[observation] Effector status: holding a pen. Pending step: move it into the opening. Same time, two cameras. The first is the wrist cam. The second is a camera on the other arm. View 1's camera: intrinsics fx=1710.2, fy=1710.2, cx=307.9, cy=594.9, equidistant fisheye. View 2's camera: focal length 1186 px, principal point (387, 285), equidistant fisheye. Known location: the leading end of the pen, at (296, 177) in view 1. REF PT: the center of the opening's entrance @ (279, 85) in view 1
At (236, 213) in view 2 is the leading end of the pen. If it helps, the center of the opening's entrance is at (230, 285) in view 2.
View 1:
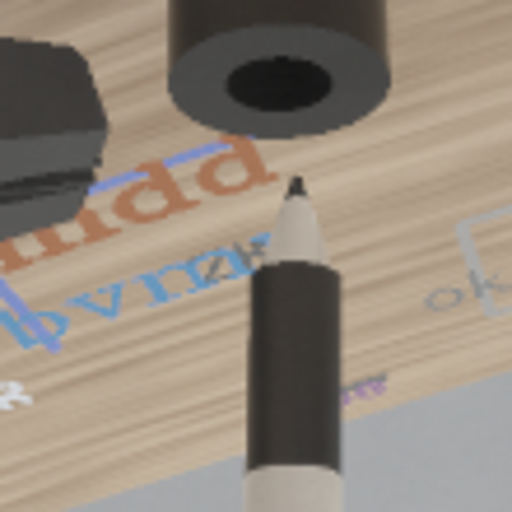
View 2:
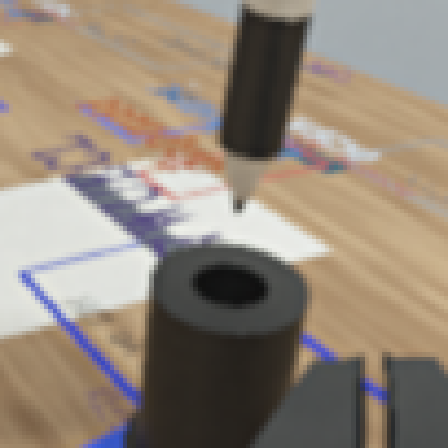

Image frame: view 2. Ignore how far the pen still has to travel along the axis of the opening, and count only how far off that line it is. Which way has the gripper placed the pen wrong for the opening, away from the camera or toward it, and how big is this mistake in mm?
Away from the camera, 1.5 mm.
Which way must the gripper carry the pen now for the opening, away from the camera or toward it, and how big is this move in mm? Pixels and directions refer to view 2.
Toward the camera, 1.5 mm.
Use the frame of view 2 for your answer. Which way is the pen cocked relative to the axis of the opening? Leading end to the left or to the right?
left
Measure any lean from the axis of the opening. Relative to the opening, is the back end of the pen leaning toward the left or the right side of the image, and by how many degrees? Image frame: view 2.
Toward the right side, 2 degrees
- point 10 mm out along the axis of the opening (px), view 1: (280, 168)
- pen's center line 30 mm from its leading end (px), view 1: (293, 457)
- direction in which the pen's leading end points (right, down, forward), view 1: [0.01, -0.98, 0.22]
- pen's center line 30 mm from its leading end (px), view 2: (274, 19)
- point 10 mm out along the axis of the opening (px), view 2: (238, 226)
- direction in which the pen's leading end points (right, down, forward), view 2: [-0.22, 0.80, 0.55]
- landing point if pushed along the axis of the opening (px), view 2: (227, 279)
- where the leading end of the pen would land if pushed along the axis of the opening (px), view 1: (294, 84)
